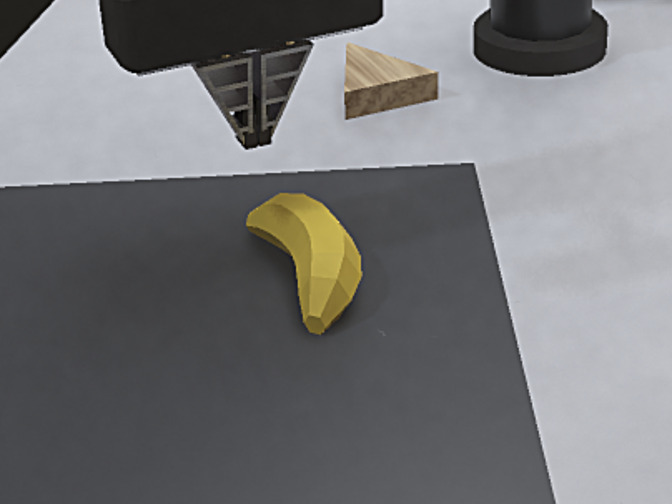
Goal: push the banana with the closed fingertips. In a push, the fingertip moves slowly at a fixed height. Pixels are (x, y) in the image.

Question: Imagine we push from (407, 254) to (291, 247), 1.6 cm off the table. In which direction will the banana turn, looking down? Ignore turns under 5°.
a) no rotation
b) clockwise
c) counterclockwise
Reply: b
